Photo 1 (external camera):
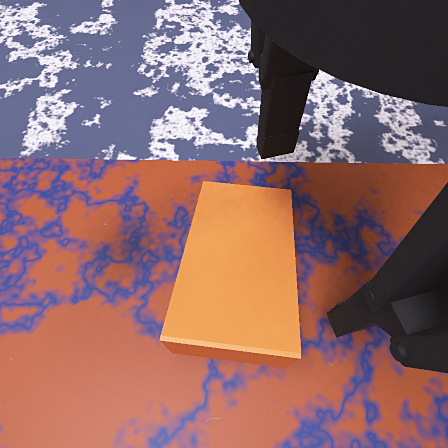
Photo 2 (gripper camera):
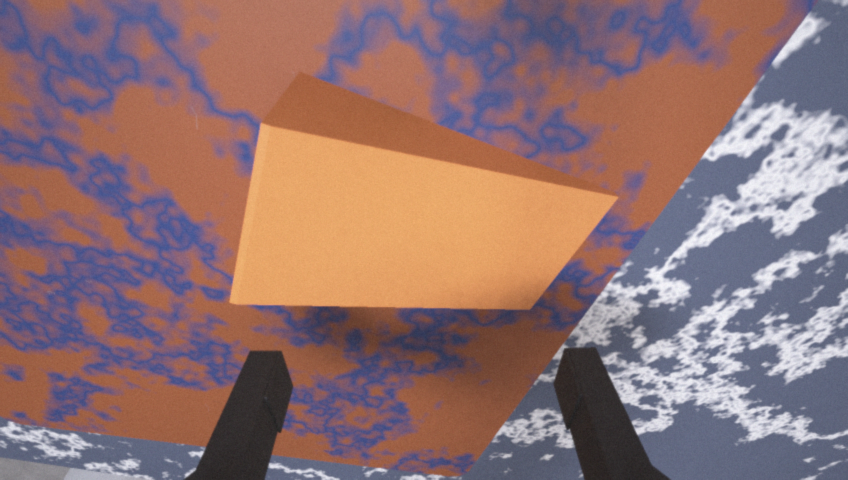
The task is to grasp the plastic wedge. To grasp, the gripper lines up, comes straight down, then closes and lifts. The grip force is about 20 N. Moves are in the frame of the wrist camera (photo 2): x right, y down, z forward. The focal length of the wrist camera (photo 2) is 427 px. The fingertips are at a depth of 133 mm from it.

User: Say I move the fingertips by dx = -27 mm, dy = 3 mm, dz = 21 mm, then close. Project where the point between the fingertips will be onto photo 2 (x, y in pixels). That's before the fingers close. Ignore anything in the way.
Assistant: (347, 358)

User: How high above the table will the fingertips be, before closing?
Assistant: 26 mm

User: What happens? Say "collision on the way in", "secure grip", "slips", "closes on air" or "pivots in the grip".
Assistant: closes on air

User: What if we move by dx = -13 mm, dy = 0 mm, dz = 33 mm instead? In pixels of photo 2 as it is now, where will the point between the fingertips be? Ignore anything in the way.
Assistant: (390, 342)

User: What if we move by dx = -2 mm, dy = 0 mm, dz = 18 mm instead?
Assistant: (417, 352)

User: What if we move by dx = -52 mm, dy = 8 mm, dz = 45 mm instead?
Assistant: (297, 355)

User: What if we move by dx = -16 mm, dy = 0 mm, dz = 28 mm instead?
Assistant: (380, 345)

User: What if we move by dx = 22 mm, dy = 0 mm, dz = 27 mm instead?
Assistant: (481, 345)
